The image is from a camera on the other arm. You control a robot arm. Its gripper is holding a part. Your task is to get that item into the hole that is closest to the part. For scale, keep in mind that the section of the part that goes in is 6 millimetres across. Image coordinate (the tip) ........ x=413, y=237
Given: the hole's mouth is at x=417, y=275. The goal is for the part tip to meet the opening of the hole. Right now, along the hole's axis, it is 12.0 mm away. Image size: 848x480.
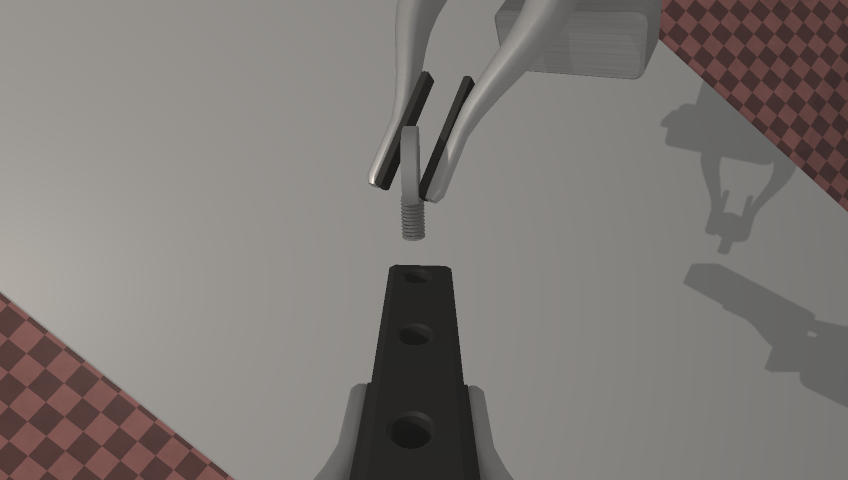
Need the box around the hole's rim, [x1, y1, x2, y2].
[403, 269, 429, 282]

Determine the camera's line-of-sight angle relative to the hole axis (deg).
62 degrees

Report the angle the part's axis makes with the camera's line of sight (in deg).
69 degrees

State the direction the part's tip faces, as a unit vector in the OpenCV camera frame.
[0.02, 0.94, 0.35]

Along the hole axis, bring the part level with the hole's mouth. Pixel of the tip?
x=412, y=278

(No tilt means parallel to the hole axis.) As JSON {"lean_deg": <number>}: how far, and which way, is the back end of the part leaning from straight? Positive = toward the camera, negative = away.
{"lean_deg": -2}

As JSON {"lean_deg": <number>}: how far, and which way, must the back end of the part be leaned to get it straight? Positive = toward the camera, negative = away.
{"lean_deg": 2}

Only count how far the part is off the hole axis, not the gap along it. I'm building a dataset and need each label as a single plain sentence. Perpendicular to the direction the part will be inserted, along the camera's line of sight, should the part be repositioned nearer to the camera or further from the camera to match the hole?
It should be repositioned further from the camera.

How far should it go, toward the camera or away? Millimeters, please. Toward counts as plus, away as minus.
-2 mm

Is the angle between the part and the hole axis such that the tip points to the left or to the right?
right
